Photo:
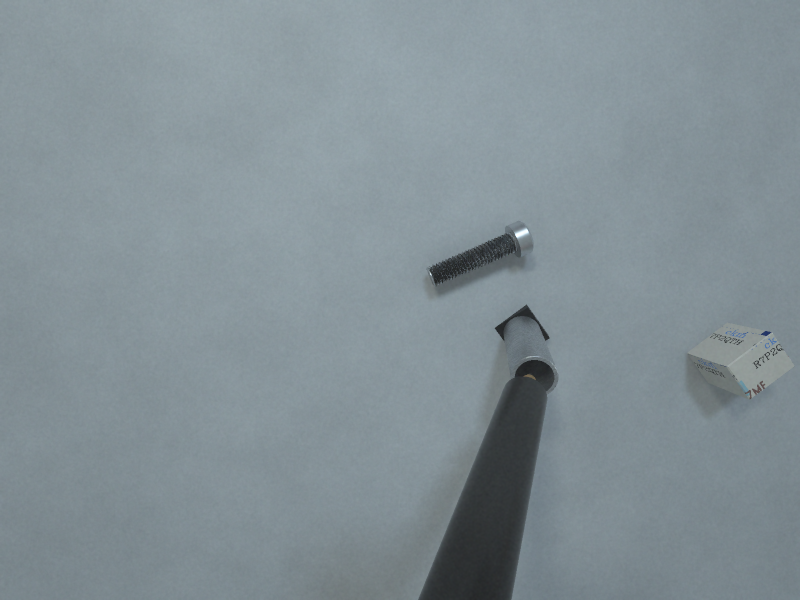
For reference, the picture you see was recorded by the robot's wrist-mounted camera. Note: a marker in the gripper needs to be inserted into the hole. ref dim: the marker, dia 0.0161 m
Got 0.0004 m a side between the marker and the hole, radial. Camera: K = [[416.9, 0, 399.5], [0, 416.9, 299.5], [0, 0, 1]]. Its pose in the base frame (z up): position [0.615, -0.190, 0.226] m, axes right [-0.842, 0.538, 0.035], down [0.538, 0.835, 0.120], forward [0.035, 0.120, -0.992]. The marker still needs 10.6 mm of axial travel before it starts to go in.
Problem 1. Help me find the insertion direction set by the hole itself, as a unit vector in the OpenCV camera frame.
[0.18, -0.27, 0.95]
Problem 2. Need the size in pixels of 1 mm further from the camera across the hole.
2.1
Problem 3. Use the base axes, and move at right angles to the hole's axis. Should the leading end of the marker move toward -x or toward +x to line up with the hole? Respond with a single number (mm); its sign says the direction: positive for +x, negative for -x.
0.6
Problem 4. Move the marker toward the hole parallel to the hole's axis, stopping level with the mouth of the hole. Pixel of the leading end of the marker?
(527, 364)
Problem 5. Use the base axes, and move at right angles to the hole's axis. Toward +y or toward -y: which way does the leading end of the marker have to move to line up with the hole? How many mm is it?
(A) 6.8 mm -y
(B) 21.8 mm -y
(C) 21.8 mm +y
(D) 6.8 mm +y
D
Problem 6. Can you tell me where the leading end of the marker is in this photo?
(530, 375)
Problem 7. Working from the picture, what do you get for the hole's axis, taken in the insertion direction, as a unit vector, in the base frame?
[-0.26, -0.02, -0.96]
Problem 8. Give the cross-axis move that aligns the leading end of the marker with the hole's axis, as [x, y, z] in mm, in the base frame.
[0.6, 6.8, -0.3]
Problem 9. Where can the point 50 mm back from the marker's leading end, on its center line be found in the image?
(511, 440)
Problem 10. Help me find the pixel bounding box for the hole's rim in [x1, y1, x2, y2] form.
[514, 360, 554, 394]
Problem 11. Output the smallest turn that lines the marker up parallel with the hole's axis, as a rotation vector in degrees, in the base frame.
[-7, -11, 2]
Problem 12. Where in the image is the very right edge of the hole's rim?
(553, 373)
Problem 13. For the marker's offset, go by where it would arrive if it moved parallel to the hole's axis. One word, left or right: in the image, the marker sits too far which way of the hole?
left
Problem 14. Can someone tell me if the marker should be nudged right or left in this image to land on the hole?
It should be nudged right.
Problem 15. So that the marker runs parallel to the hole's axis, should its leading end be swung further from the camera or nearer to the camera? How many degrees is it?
nearer, 4.8°
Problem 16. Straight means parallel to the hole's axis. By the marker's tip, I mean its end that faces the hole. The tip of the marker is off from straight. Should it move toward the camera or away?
toward
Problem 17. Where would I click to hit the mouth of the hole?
(534, 377)
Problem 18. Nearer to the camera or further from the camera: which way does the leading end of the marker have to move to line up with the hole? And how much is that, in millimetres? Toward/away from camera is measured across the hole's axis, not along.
further, 6.8 mm
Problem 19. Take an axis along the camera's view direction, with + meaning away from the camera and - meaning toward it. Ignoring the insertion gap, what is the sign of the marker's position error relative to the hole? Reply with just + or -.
-
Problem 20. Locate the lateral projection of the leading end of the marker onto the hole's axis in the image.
(537, 388)
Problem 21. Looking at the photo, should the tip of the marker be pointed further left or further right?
It should be pointed further left.
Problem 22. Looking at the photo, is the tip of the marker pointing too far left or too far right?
It's pointing too far right.
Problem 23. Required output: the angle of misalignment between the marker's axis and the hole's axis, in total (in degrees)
13.0°
